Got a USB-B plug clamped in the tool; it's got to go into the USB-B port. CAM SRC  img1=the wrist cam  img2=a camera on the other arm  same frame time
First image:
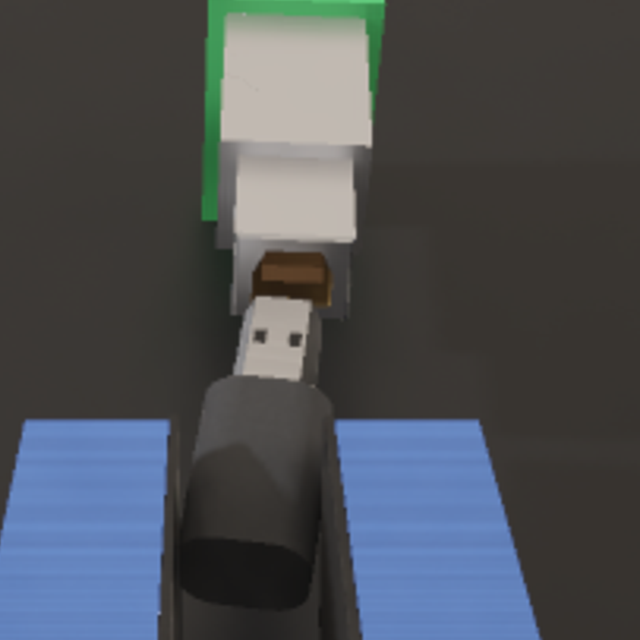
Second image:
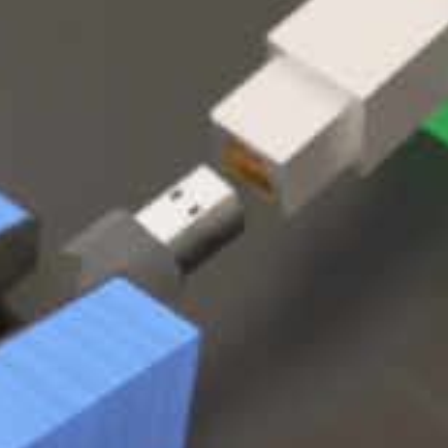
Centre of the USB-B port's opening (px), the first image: [292, 279]
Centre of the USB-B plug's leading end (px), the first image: [283, 321]
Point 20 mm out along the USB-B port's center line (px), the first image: [292, 421]
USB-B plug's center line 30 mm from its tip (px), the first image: [245, 561]
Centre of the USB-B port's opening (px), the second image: [248, 168]
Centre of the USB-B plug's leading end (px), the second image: [223, 194]
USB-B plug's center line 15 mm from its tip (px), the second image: [133, 262]
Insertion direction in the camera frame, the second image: [0.66, -0.65, 0.37]
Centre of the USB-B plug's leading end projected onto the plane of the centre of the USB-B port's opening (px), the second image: [244, 175]
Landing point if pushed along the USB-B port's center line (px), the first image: [283, 294]
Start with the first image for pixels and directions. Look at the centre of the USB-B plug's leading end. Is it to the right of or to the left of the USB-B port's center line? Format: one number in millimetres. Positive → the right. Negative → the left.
-0.9
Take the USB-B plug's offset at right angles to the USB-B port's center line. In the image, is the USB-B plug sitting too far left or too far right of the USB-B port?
Left
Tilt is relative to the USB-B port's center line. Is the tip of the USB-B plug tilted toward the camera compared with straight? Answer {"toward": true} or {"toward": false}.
{"toward": true}
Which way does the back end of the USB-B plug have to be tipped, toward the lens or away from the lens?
Toward the lens
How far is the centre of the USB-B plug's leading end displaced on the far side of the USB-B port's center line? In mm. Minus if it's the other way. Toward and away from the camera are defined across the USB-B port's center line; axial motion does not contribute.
2.1
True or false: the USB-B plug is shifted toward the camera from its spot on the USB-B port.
False
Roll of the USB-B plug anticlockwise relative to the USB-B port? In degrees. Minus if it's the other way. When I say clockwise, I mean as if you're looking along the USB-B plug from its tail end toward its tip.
2
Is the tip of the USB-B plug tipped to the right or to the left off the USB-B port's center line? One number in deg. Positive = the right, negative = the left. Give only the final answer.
6
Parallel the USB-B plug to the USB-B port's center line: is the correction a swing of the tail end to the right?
Yes
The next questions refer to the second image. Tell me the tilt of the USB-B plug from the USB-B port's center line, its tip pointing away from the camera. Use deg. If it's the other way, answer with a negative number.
-6
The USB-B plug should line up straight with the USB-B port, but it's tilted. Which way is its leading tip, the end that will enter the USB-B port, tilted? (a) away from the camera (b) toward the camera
b
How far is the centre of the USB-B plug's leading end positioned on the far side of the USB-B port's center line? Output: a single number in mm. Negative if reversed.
2.3
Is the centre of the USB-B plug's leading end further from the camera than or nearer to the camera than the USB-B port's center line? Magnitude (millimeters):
Further, 2.3 mm
